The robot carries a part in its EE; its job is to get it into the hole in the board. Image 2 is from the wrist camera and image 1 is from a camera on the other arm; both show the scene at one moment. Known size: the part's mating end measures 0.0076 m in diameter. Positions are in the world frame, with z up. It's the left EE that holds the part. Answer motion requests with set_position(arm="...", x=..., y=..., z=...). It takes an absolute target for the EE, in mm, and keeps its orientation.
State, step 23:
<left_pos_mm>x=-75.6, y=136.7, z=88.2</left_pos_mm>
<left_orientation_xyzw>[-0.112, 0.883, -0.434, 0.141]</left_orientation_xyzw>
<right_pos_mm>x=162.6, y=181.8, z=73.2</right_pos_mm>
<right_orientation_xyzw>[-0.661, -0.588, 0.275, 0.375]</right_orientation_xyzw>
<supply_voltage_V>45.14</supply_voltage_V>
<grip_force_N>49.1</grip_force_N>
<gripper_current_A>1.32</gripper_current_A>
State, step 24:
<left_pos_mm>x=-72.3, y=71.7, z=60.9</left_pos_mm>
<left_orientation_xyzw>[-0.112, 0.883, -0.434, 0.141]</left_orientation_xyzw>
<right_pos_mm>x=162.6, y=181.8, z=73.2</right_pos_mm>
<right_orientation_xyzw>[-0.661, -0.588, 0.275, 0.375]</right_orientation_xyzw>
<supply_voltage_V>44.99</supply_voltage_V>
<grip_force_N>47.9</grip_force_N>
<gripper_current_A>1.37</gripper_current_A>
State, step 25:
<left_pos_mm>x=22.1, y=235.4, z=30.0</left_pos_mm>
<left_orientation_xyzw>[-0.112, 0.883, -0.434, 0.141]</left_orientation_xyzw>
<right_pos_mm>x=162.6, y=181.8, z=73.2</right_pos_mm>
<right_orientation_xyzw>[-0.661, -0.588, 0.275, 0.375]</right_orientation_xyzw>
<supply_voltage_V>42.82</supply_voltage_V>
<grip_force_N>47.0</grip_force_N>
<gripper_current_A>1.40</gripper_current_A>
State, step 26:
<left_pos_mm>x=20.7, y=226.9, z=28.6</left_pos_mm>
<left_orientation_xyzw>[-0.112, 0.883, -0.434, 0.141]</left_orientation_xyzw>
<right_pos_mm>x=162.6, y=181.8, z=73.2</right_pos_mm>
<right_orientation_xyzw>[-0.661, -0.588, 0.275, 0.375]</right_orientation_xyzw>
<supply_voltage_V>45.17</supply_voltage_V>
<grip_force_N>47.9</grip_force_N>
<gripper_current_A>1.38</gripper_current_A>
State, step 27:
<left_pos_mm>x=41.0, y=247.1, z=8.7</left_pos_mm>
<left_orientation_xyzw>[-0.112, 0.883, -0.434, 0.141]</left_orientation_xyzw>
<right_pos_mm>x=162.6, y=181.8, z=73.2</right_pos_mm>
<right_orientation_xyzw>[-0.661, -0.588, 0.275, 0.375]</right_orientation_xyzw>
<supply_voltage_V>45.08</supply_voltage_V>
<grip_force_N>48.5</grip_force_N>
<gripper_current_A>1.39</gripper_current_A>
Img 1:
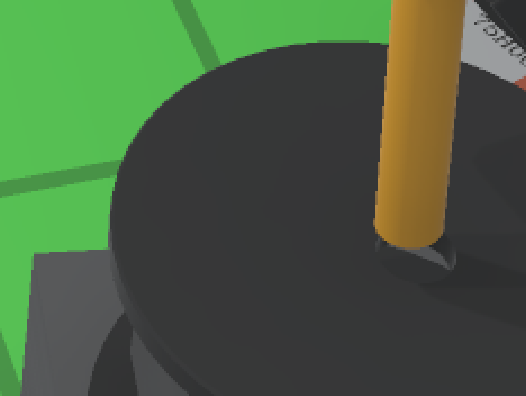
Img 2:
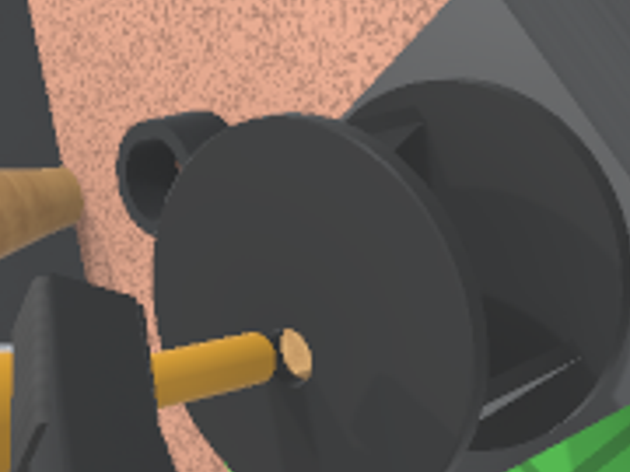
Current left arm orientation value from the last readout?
[-0.112, 0.883, -0.434, 0.141]
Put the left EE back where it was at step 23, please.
set_position(arm="left", x=-75.6, y=136.7, z=88.2)
